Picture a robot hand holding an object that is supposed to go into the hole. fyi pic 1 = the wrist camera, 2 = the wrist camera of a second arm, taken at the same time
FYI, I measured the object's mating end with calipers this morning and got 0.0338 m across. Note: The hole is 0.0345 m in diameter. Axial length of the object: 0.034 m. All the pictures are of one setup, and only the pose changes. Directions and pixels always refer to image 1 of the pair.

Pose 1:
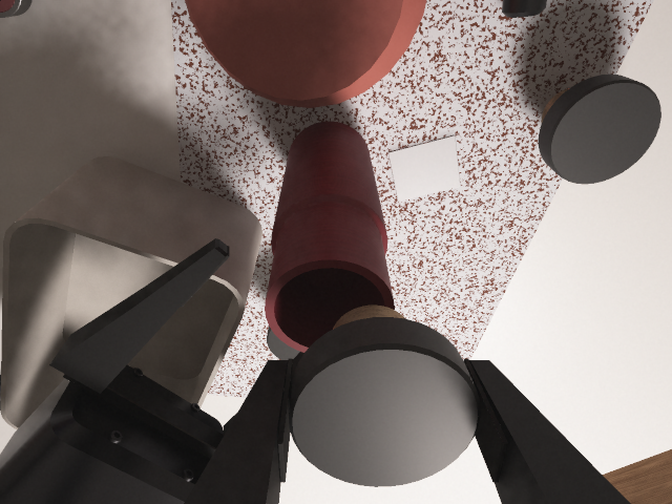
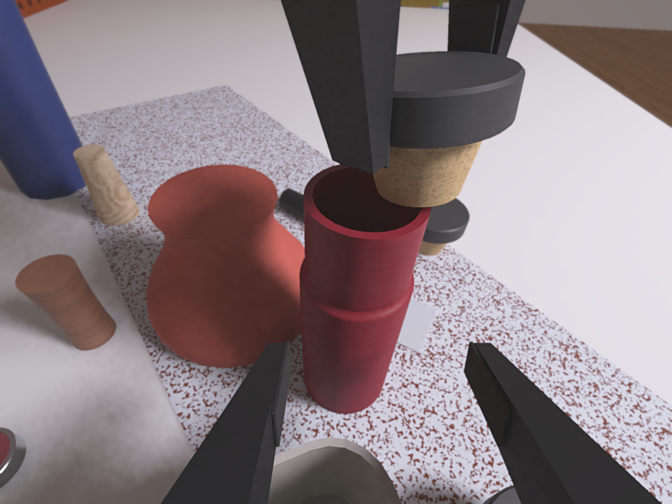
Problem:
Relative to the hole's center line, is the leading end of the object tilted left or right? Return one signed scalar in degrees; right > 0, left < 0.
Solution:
-1
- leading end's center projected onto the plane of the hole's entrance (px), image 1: [370, 334]
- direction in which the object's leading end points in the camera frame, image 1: [0.00, -0.42, 0.91]

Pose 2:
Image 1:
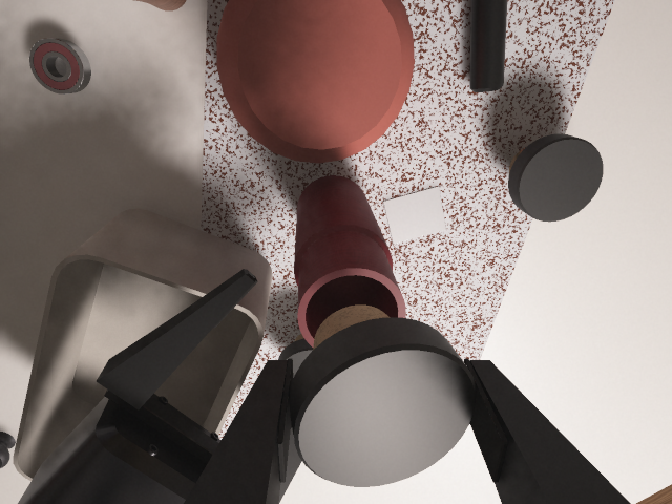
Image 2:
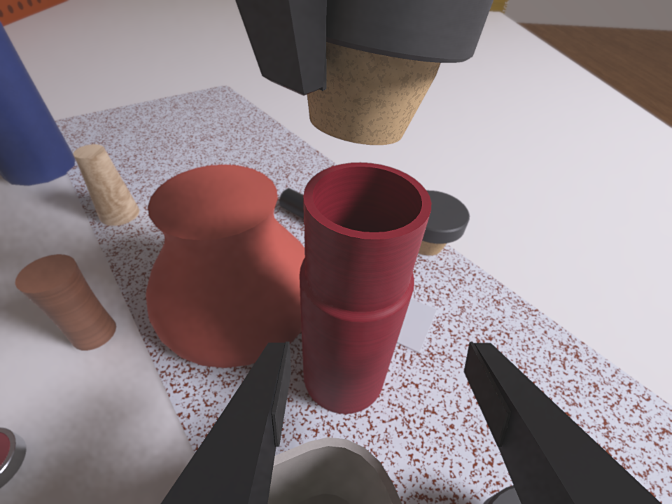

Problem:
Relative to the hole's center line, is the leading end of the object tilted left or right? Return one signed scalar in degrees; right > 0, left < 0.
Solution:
-9
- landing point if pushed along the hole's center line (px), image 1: [347, 303]
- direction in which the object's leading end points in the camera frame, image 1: [-0.20, -0.43, 0.88]

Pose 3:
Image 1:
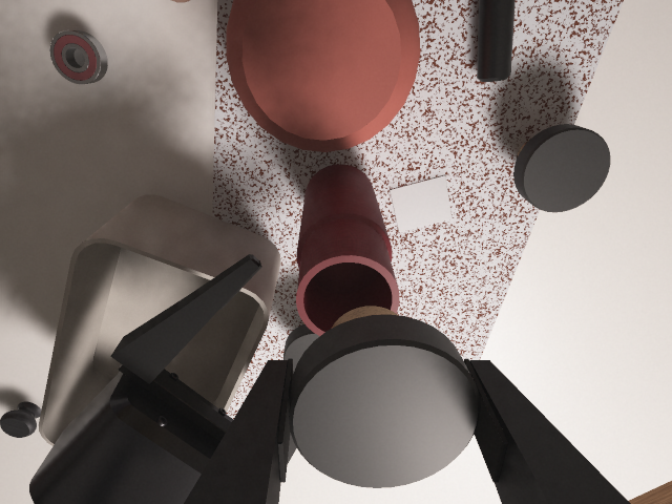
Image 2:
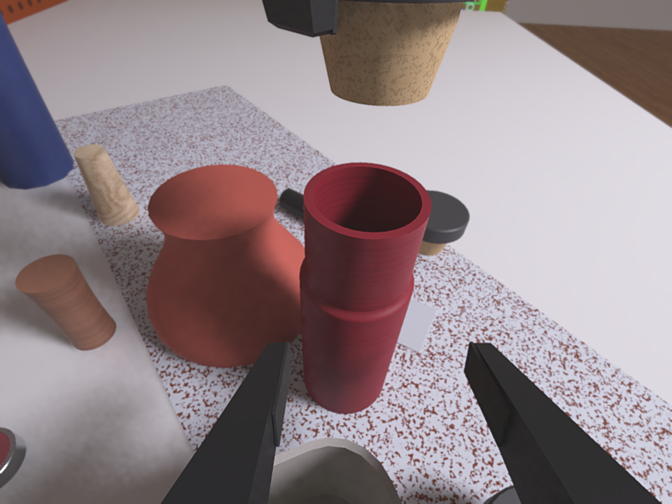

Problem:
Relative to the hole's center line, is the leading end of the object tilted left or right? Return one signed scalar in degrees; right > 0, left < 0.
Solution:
-2
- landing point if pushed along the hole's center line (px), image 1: [361, 291]
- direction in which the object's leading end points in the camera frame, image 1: [-0.03, -0.39, 0.92]
